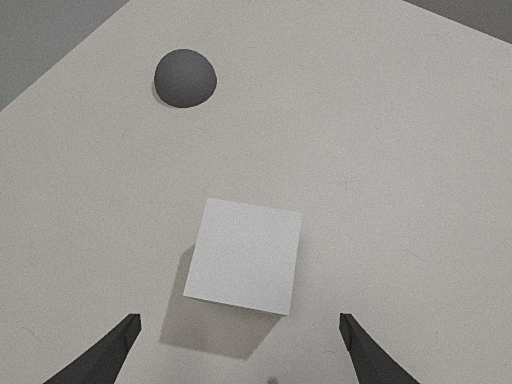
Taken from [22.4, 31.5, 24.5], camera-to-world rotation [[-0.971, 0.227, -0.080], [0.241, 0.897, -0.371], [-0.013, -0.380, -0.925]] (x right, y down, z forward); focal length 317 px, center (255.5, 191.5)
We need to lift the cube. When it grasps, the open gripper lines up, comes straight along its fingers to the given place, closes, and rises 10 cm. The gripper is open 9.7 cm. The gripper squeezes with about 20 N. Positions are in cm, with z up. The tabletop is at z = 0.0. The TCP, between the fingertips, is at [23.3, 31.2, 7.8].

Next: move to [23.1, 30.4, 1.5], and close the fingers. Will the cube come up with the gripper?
No

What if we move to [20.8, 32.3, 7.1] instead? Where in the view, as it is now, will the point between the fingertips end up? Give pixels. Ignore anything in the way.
[295, 331]

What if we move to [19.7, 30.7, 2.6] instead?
[296, 298]

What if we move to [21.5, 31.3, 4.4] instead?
[274, 315]

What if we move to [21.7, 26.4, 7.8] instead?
[249, 221]

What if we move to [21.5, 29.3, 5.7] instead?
[265, 278]

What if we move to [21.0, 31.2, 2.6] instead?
[280, 311]

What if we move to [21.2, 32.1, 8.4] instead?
[287, 330]

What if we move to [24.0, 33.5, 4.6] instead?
[240, 367]
